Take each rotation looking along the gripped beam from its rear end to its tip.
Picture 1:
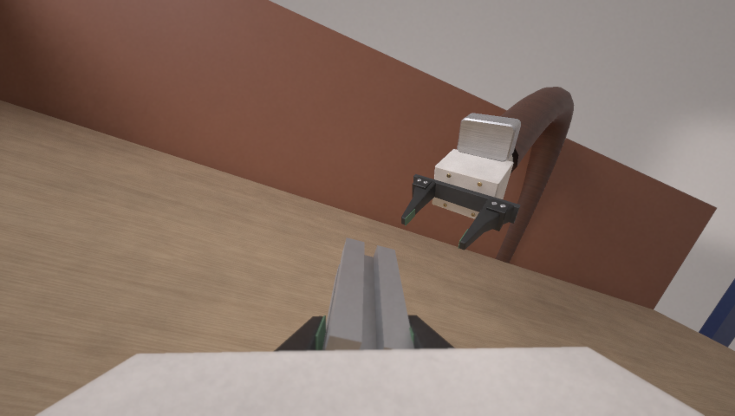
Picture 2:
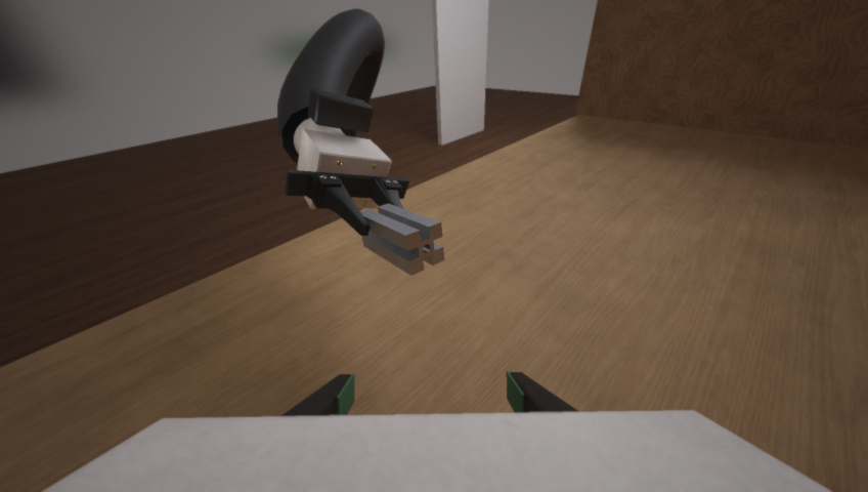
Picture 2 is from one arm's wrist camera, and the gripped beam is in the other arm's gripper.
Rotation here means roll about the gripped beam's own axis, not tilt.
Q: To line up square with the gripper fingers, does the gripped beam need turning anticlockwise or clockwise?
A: anticlockwise

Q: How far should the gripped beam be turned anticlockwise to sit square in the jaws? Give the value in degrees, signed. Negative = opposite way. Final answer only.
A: 16
